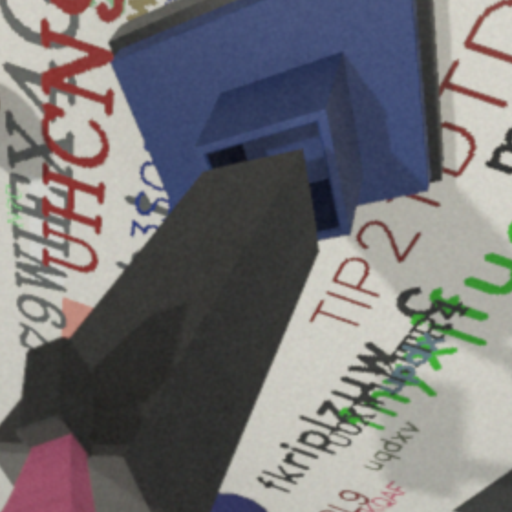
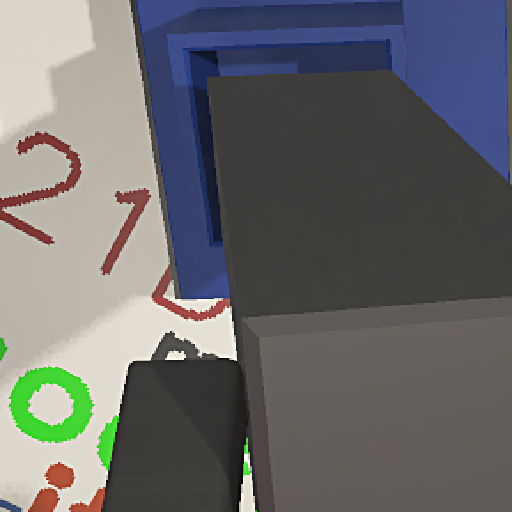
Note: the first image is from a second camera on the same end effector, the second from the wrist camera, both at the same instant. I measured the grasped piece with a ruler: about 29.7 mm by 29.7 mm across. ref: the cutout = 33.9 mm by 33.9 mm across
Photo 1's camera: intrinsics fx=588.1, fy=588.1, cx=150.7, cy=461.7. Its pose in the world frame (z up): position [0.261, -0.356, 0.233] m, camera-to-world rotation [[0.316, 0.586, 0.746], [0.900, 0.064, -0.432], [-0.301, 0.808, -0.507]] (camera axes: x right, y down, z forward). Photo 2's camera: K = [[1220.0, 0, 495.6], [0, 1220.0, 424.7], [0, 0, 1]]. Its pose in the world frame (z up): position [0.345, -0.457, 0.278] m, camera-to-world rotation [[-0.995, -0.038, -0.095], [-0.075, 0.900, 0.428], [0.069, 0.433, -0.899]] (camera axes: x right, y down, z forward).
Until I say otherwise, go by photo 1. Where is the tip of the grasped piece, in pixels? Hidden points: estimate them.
(262, 210)
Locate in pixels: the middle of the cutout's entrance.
(273, 192)
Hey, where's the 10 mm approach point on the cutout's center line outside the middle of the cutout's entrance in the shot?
(267, 211)
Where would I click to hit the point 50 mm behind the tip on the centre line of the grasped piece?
(210, 299)
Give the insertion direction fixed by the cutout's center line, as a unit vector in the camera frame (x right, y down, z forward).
[0.30, -0.81, 0.51]
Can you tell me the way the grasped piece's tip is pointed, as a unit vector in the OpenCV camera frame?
[0.38, -0.70, 0.61]
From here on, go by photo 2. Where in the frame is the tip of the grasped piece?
(305, 163)
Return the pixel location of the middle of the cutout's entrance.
(297, 146)
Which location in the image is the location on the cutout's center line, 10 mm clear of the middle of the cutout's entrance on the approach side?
(292, 160)
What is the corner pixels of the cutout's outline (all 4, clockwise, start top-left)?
(187, 52), (385, 43), (398, 234), (213, 243)
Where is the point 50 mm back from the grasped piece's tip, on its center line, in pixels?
(341, 245)
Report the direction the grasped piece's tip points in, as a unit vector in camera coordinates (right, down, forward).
[-0.23, -0.41, 0.88]
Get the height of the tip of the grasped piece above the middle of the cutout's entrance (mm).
13.0 mm
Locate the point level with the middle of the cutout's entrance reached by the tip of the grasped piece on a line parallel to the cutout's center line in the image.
(311, 145)
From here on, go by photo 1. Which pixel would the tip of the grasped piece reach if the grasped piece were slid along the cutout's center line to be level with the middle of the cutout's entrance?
(271, 185)
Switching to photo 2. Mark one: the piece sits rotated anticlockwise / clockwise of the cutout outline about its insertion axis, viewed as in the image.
clockwise
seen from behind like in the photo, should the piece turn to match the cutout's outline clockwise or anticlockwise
anticlockwise
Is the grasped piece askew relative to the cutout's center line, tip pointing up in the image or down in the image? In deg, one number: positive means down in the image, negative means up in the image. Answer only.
1
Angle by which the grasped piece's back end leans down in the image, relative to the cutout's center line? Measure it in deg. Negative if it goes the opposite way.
-1
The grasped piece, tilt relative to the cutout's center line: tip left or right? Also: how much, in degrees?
left, 9°
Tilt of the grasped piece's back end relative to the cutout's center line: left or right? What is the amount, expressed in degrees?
right, 9°
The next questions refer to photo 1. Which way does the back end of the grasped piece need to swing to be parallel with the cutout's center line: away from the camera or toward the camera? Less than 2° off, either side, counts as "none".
away
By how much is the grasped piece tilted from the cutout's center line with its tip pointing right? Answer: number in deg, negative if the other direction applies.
6
